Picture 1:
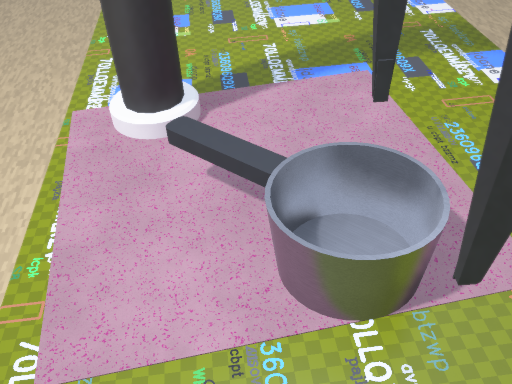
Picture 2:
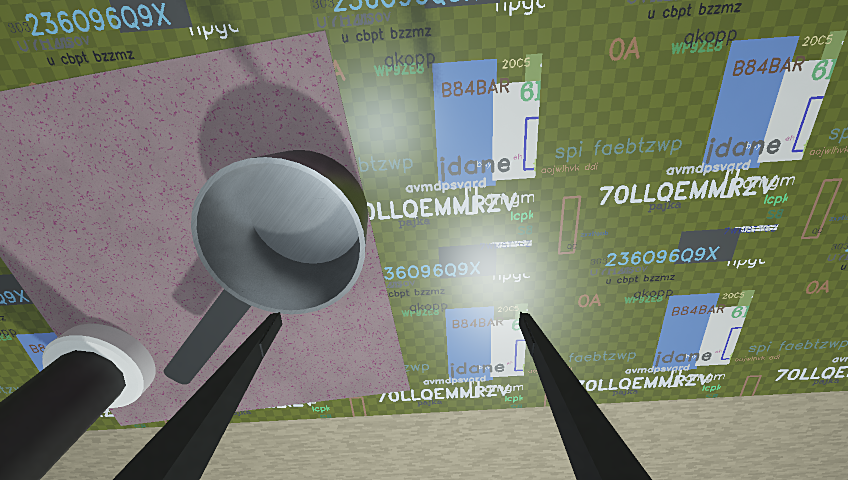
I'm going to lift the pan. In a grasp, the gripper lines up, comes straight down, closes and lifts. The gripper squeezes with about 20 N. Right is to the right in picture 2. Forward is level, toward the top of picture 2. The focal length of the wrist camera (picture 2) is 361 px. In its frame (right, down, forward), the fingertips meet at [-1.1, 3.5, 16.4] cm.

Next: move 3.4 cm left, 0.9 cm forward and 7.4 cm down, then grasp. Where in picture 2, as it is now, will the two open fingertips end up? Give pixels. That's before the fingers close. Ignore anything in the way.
[266, 235] and [437, 235]

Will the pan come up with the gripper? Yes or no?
No

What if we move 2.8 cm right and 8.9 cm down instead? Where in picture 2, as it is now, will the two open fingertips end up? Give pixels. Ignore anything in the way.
[369, 238] and [527, 238]

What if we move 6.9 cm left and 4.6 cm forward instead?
[89, 223] and [359, 223]

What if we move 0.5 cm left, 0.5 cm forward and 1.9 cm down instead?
[282, 287] and [500, 287]

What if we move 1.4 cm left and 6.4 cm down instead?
[296, 255] and [471, 255]

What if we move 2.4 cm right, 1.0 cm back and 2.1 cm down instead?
[345, 309] and [552, 309]

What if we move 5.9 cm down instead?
[316, 258] and [495, 258]

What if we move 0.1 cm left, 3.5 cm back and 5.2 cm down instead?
[318, 313] and [491, 313]
